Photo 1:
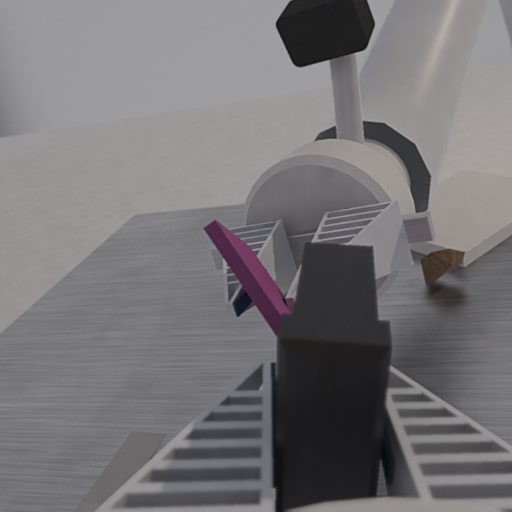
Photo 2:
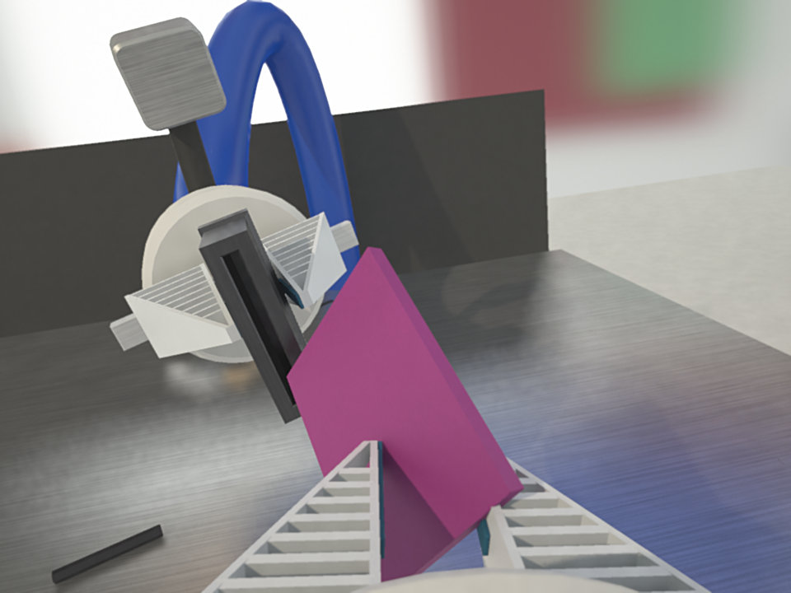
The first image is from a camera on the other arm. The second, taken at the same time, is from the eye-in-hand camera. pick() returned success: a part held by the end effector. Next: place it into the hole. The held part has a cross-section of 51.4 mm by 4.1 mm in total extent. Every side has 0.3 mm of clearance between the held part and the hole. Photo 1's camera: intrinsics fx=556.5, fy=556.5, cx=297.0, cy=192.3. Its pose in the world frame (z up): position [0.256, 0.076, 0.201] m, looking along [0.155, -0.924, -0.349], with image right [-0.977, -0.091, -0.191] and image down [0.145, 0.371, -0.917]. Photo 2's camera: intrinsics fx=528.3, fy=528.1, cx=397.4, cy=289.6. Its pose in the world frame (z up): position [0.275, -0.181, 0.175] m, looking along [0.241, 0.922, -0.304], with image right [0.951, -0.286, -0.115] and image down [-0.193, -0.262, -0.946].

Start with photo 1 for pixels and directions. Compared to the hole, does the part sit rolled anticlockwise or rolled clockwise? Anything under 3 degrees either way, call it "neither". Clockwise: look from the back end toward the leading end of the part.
clockwise

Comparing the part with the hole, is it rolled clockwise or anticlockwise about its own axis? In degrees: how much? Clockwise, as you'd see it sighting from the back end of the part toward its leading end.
39 degrees clockwise

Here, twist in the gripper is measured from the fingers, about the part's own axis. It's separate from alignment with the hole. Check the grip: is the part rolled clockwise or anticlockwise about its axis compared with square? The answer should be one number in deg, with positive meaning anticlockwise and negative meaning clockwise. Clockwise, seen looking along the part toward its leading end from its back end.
-31

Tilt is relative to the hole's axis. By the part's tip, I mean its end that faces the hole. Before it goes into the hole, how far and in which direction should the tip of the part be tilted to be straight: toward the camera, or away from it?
34° away from the camera

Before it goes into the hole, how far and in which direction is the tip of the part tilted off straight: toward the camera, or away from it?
34° toward the camera

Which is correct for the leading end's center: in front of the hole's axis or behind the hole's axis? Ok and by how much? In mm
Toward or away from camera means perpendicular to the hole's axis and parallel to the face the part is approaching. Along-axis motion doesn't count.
1 mm in front
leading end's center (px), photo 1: (263, 303)
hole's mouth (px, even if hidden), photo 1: (332, 364)
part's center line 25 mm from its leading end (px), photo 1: (273, 304)
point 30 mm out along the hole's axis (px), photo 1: (335, 294)
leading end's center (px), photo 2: (329, 317)
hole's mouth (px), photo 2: (267, 333)
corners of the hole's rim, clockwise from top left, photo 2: (221, 257), (237, 251), (307, 399), (293, 406)
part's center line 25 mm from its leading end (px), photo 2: (364, 392)
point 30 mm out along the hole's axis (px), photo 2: (274, 374)
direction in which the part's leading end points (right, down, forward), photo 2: [-0.42, -0.71, 0.57]
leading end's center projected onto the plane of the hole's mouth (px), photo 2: (319, 299)
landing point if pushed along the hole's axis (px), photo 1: (252, 346)
